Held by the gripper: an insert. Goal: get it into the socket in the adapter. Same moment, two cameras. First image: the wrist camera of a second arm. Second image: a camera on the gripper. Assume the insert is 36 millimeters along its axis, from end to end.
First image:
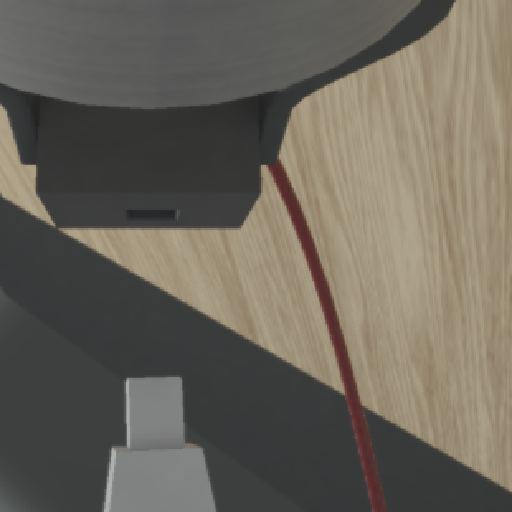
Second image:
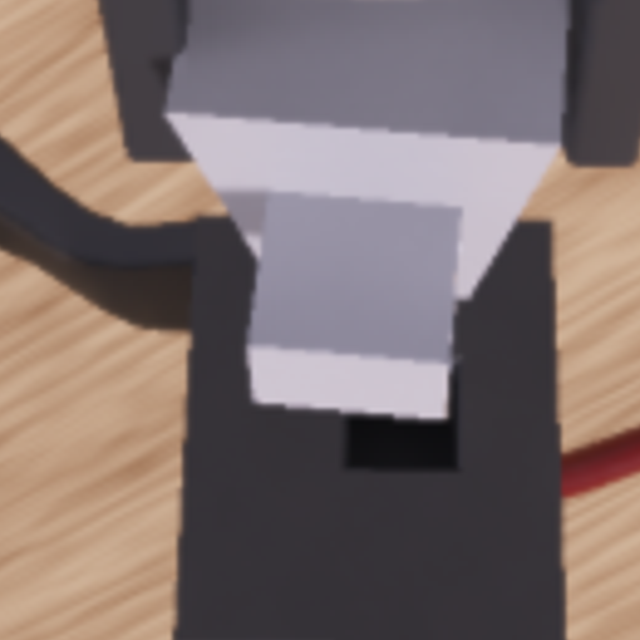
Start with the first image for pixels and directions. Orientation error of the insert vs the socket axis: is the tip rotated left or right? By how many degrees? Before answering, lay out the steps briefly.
Tip at (152, 378)
10 mm back along its center line: (155, 448)
If it were straight, that would be at (152, 448)
The difference has a component of 2.6 px right
At about 6.69 px/mm, that's 2.6 / 6.69 = 0.4 mm
Its back end leans asin(0.4 / 10) = 2° that way, so its tip points left
Final answer: 2° left

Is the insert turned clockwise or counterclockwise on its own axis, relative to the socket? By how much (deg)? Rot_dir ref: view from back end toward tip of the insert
5° clockwise

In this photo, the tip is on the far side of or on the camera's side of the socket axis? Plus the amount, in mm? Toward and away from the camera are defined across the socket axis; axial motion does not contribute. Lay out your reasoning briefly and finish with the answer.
The first image: tip at (152, 378), socket at (151, 215)
The second image: tip at (379, 270), socket at (402, 413)
Let g be the gap along the axis, d the offset away from the first image's camera, and s the offset to the right in the first image
s ≈ 0.1 mm
In the first image it looks 24.8 mm out along the axis: 0.98 g + 0.21 d = 24.8
In the second image it looks -2.1 mm across the axis (right is positive): 1.0 d - 0.06 s = -2.1
Solving: g = 25.8 mm, d = -2.1 mm
Final answer: 2.1 mm to the camera's side

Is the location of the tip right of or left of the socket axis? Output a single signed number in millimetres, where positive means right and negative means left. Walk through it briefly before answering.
Tip at (152, 378), socket at (151, 215)
Gap along the axis ≈ 25.8 mm
Pushed straight in, it lands at (152, 212)
Its miss has a component of 0.5 px right
Scale that way ≈ 6.03 px/mm
Offset = 0.5 / 6.03 = 0.1 mm
Final answer: 0.1
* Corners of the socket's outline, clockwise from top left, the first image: (126, 210), (177, 210), (175, 220), (128, 220)
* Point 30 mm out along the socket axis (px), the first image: (152, 407)
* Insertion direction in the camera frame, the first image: [0.00, -0.94, 0.33]
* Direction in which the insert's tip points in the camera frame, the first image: [-0.04, -0.94, 0.34]
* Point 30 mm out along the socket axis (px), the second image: (412, 244)
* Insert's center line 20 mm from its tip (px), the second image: (380, 116)
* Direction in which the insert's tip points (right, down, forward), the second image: [0.01, 0.54, 0.84]
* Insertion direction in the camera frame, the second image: [0.00, 0.51, 0.86]
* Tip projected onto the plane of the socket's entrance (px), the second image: (374, 412)

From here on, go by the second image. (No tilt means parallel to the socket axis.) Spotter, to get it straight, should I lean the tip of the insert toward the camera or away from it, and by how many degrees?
Away from the camera, 2°

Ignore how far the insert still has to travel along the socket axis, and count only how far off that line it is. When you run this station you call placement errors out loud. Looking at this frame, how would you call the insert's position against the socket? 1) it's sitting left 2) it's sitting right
1

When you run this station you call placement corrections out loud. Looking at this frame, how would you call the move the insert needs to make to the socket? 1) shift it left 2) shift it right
2
